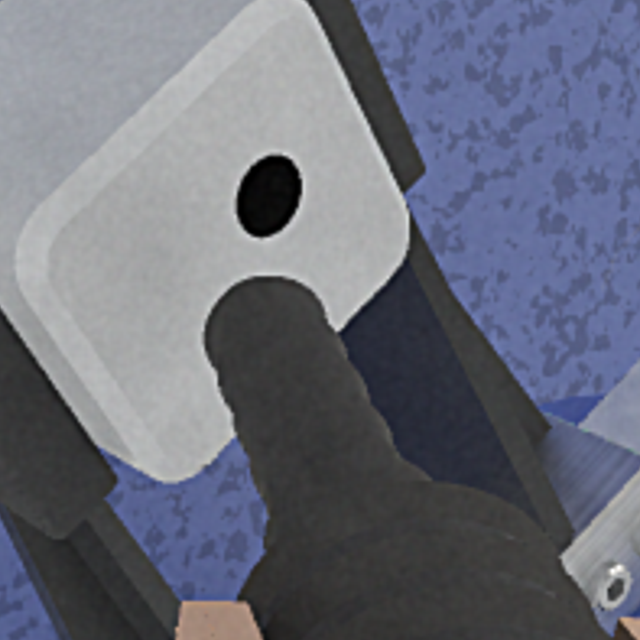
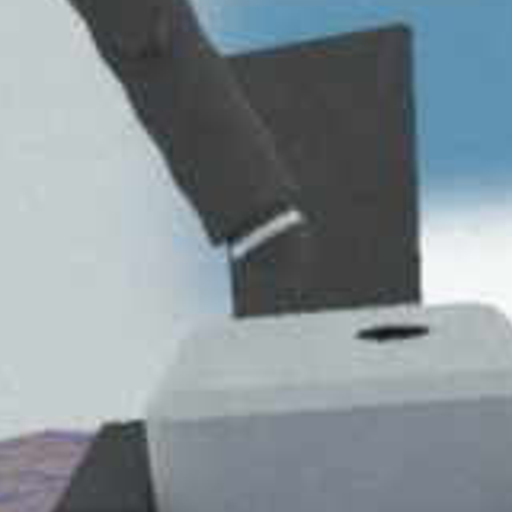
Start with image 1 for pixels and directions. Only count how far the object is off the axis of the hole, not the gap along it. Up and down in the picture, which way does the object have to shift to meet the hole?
Up
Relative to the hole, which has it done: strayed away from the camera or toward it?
toward
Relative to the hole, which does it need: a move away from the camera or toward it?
away
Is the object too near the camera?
Yes
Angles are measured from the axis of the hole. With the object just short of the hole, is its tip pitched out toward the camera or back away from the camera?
Back away from the camera
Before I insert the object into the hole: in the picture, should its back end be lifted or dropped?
Lifted
